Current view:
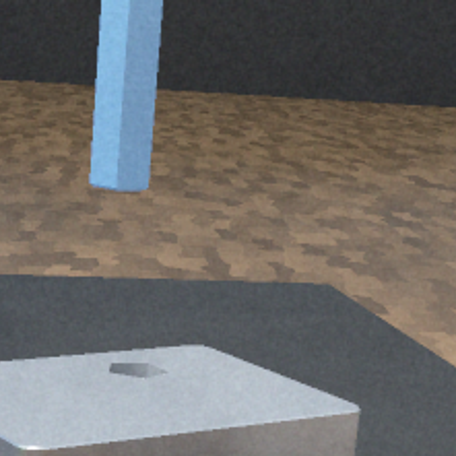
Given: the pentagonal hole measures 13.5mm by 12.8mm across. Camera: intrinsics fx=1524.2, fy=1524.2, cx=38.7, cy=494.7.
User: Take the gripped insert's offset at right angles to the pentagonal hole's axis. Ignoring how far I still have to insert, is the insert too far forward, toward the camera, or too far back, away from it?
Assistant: It's too far back.

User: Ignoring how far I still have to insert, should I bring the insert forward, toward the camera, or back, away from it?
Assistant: I should bring it forward.

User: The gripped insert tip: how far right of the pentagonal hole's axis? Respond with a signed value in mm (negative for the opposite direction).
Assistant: -6.4

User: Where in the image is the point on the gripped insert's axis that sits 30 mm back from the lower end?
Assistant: (130, 38)

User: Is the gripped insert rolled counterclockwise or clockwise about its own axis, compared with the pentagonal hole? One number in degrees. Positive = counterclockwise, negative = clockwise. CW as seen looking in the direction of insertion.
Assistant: -22

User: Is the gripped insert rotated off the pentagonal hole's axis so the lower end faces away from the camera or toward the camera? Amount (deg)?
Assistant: 0°

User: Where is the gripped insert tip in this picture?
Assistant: (119, 187)

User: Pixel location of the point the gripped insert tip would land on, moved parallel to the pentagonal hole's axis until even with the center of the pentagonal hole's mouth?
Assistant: (107, 361)

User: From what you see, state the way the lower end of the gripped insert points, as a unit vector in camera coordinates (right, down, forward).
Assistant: [-0.06, 0.94, 0.33]

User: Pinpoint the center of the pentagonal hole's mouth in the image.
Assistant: (136, 369)
